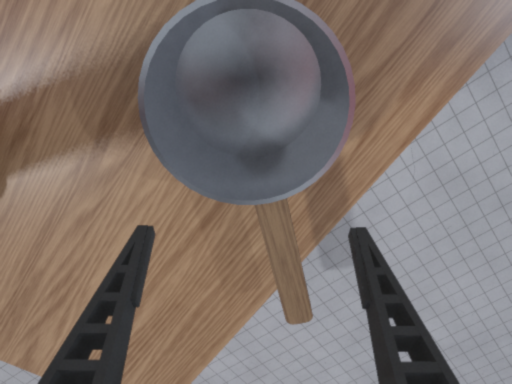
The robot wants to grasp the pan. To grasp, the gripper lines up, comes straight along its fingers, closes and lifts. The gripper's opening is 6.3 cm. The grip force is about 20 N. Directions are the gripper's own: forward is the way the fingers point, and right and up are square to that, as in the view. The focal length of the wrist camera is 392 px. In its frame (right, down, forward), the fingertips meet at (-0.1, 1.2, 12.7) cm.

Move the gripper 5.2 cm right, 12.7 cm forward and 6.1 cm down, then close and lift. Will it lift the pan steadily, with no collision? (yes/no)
no

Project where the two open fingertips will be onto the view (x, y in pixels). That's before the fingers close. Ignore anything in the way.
(283, 134) and (378, 135)

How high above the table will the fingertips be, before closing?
4.3 cm
